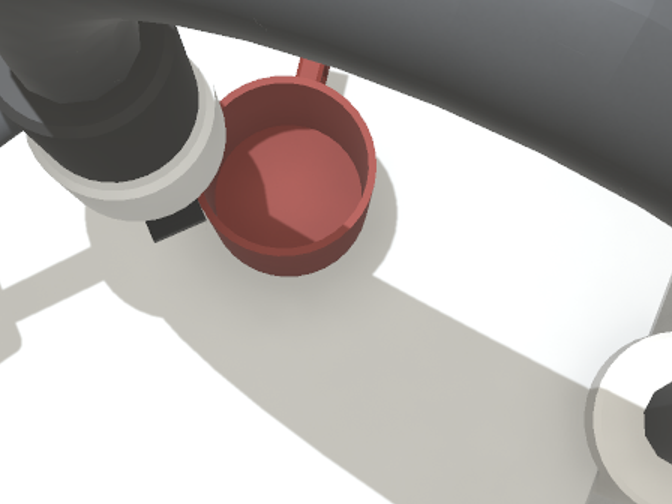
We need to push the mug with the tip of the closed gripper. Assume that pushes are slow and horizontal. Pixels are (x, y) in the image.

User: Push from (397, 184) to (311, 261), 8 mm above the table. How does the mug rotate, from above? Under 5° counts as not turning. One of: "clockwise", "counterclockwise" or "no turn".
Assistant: clockwise
